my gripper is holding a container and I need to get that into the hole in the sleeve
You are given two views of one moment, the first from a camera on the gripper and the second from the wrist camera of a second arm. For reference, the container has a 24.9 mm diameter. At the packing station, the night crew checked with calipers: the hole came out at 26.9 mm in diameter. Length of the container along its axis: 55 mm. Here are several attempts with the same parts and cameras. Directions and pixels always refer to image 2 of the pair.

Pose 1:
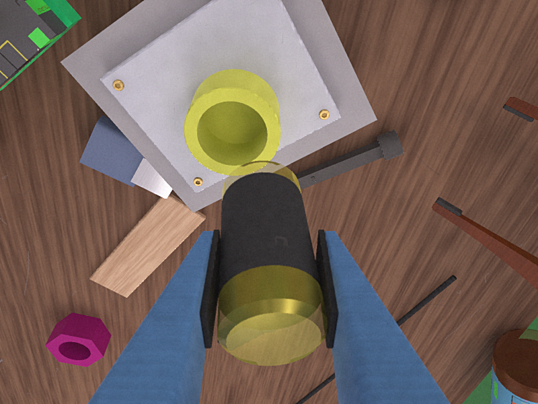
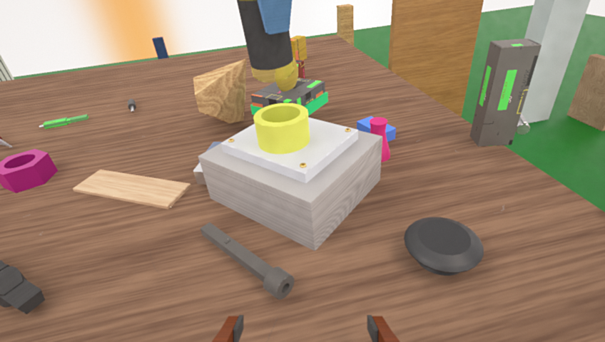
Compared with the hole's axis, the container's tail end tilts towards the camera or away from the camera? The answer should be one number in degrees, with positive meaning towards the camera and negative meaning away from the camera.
5

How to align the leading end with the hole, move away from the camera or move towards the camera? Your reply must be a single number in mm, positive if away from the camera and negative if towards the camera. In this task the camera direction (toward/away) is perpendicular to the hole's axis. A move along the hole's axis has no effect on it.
12.1

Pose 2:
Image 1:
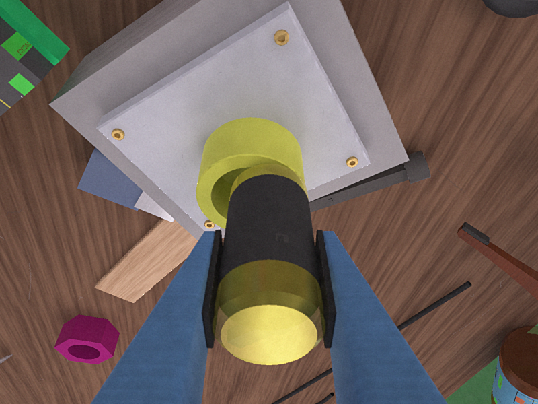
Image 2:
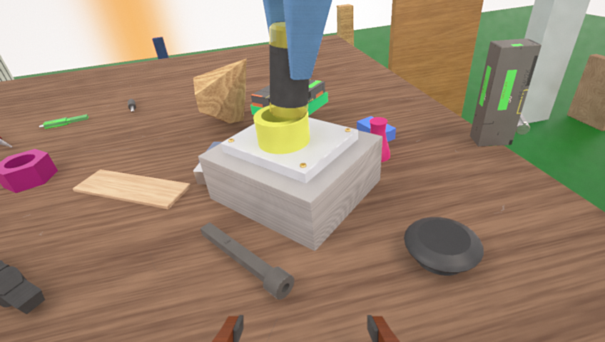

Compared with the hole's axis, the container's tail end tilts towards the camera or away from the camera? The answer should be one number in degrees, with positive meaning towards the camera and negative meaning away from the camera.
-3

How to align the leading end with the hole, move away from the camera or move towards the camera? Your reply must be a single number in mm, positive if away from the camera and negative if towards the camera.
4.7

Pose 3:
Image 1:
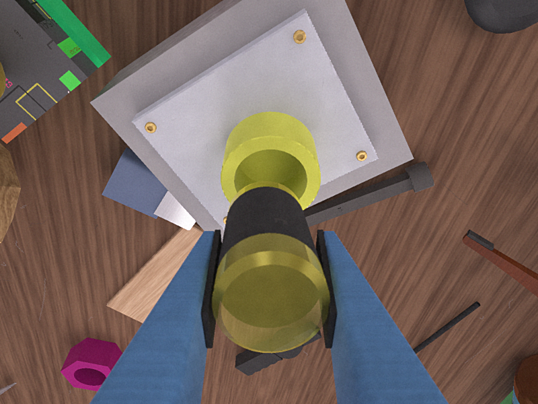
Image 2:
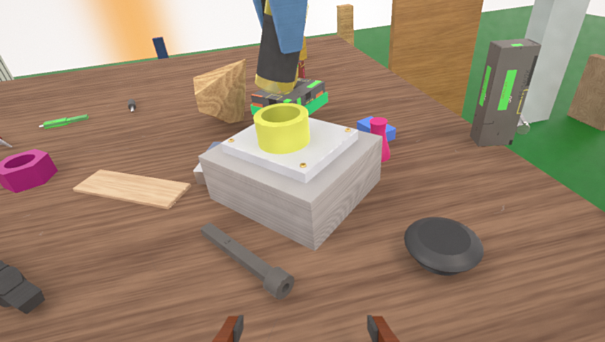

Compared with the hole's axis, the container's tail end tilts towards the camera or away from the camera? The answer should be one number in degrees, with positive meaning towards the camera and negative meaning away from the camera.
-3

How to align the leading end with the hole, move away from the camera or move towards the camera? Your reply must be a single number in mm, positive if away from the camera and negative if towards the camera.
-1.3
